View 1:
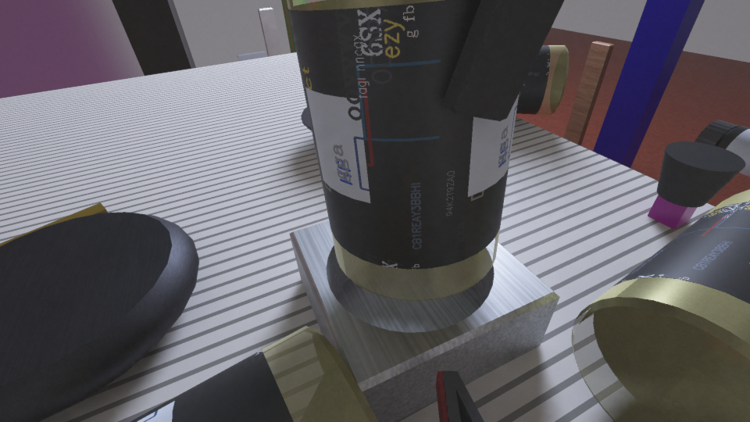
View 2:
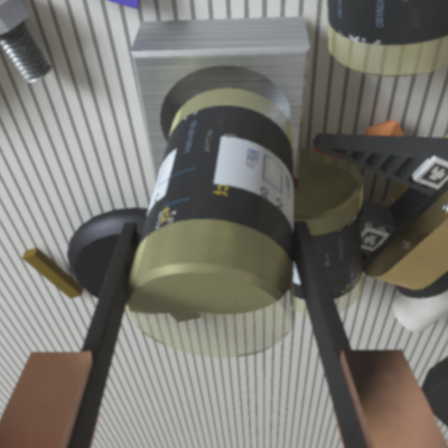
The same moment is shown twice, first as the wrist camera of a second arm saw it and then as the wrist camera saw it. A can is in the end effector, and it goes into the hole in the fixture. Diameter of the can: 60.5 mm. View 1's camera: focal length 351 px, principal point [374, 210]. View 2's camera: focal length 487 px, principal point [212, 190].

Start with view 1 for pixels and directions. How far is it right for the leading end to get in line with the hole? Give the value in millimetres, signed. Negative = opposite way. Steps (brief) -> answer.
Leading end at [414, 244], hole at [408, 260]
Gap along the axis ≈ 12.0 mm
Pushed straight in, it lands at [413, 266]
Its miss has a component of 5.3 px right
Scale that way ≈ 2.44 px/mm
Offset = 5.3 / 2.44 = 2.2 mm
Answer: -2.2
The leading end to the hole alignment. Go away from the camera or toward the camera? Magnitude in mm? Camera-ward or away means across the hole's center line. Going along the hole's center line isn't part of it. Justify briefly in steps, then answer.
View 1: leading end at [414, 244], hole at [408, 260]
View 2: leading end at [231, 137], hole at [225, 123]
Let g be the gap along the axis, d the offset away from view 1's camera, and s the offset to the right in view 1
s ≈ 2.2 mm
In view 1 it looks 6.3 mm out along the axis: 0.71 g + 0.71 d - 0.01 s = 6.3
In view 2 it looks 6.6 mm out along the axis: 0.59 g - 0.34 d - 0.73 s = 6.6
Solving: g = 12.1 mm, d = -3.2 mm
Answer: 3.2 mm away
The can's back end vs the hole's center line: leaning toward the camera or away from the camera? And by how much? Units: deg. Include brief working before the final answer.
Leading end at [414, 244]
50 mm back along its center line: [410, 118]
If it were straight, that would be at [416, 121]
The difference has a component of 3.3 px away from the camera
At about 1.3 px/mm, that's 3.3 / 1.3 = 2.5 mm
Its back end leans asin(2.5 / 50) = 3° that way, so its leading end points toward the camera
Answer: 3° away
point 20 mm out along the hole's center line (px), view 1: [408, 222]
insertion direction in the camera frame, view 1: [0.05, 0.80, 0.60]
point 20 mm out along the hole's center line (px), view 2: [224, 148]
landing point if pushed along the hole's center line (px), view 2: [232, 123]
